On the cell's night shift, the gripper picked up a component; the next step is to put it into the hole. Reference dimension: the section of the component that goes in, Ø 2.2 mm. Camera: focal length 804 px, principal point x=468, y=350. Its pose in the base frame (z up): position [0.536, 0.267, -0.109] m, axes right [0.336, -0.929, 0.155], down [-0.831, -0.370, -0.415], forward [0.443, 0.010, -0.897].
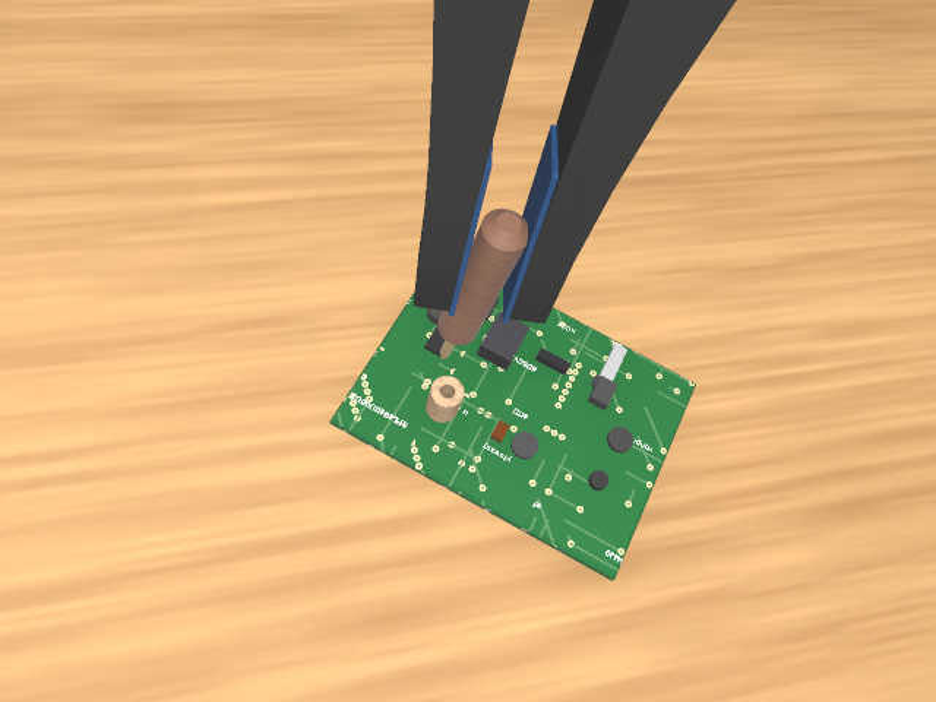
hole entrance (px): x=447, y=390
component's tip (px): x=442, y=358
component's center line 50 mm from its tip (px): x=505, y=230
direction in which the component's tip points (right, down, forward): [-0.23, 0.41, 0.89]
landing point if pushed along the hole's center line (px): x=435, y=380
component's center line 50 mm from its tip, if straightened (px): x=482, y=227
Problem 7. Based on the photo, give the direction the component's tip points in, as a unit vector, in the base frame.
[-0.02, 0.07, -1.00]
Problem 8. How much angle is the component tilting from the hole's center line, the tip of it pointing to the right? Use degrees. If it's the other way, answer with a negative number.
-4
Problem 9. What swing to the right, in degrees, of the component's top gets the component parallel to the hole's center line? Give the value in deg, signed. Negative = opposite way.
-4
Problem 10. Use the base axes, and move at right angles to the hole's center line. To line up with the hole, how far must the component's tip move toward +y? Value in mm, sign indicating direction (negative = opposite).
-3
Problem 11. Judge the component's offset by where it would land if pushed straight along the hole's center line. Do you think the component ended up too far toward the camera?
No
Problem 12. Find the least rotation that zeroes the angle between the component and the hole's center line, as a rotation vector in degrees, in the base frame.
[-4, -1, 0]
